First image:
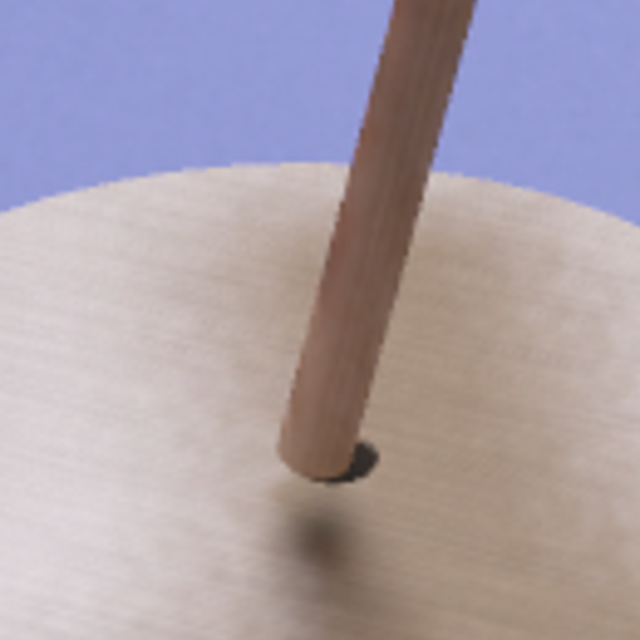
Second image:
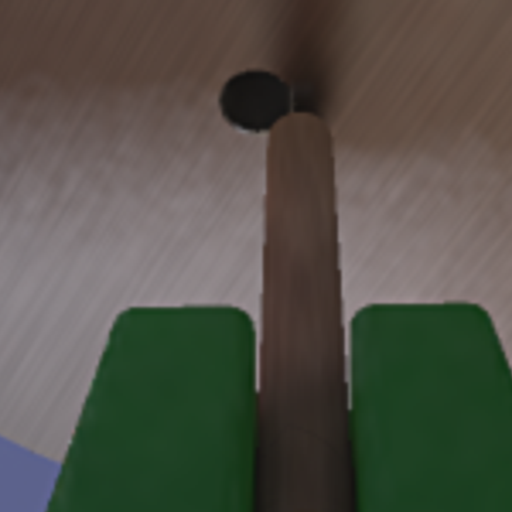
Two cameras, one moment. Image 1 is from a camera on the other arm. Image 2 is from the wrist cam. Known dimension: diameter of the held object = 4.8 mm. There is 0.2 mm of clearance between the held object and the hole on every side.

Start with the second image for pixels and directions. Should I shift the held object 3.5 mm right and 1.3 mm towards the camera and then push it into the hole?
No. That move goes the wrong way. Tilt the held object's back end 14° away from the camera, pivoting on its tip. Shift the held object 3.5 mm left and 1.3 mm towards the camera. Then guide it straight in.
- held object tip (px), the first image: [312, 458]
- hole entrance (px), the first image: [335, 458]
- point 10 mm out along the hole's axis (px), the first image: [333, 320]
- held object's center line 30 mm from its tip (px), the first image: [423, 44]
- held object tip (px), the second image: [299, 142]
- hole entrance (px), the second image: [256, 103]
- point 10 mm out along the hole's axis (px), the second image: [245, 178]
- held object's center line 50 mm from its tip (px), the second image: [304, 469]
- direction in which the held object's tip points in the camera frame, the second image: [-0.01, -0.50, 0.87]
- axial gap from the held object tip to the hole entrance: 2.4 mm
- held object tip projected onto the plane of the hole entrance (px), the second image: [301, 125]
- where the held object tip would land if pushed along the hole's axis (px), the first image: [313, 491]
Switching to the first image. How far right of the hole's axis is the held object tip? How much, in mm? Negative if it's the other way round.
-1.4
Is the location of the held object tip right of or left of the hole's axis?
left
